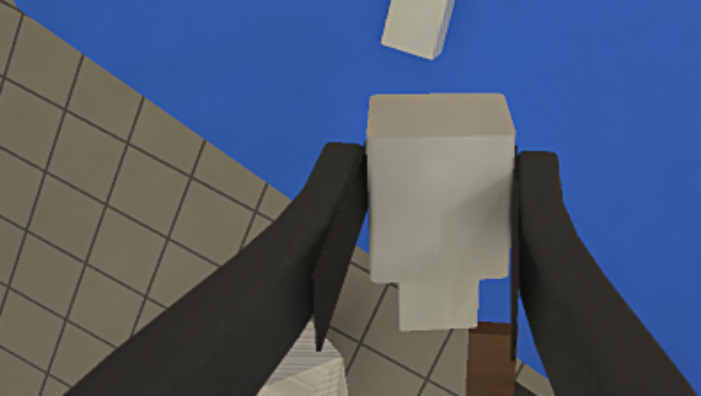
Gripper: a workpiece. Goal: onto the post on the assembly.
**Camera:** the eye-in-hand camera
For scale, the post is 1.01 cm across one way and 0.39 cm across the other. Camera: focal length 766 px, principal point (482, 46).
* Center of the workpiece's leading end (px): (437, 314)
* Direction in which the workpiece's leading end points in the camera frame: [-0.03, 0.94, 0.34]
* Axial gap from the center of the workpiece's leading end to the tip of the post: 3.1 mm
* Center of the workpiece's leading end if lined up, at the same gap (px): (494, 315)
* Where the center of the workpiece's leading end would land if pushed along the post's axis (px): (436, 327)
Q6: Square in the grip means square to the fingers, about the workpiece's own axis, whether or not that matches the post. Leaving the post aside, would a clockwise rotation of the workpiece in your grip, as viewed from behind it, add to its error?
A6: No
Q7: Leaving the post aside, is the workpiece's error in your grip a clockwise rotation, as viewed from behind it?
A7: No
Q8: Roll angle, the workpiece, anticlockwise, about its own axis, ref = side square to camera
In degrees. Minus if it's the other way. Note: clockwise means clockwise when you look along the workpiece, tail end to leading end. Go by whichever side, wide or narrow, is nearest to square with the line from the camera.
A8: 3
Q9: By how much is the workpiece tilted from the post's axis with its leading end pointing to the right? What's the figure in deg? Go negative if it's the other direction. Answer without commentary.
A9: 1
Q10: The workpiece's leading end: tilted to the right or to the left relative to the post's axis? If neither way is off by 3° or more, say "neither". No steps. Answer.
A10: neither
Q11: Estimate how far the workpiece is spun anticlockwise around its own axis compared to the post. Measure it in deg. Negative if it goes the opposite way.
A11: 8
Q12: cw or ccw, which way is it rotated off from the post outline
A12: ccw
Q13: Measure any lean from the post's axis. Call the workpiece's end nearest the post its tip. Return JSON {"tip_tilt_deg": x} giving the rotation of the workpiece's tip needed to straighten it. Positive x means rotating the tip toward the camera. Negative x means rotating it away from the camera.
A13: {"tip_tilt_deg": 2}
